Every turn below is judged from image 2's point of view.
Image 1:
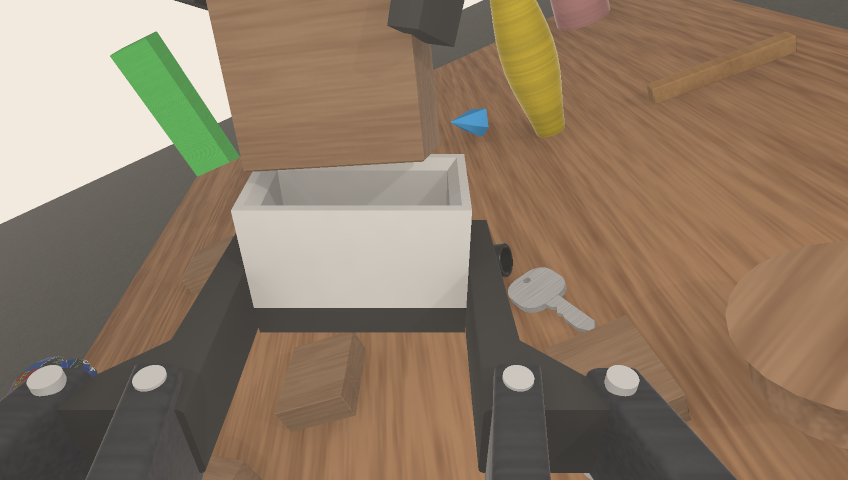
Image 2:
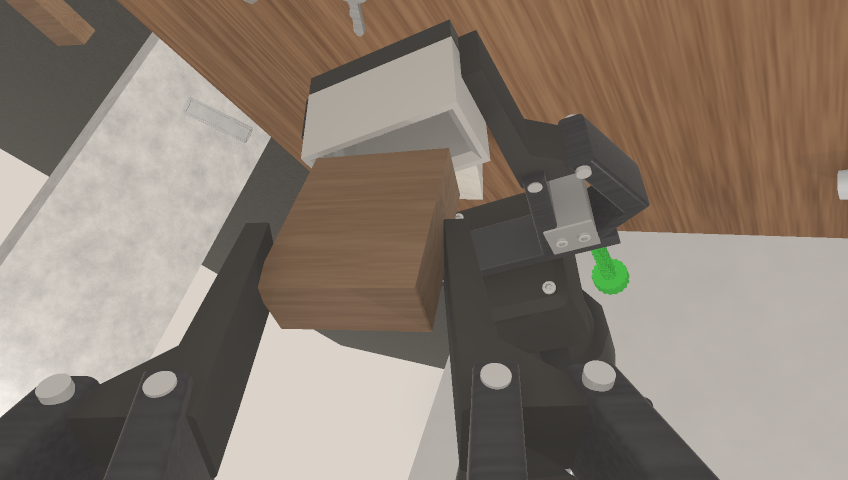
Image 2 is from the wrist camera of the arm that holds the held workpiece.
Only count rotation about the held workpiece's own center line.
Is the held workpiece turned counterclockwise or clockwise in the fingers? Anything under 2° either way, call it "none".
Counterclockwise
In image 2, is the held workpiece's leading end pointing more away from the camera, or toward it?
Away
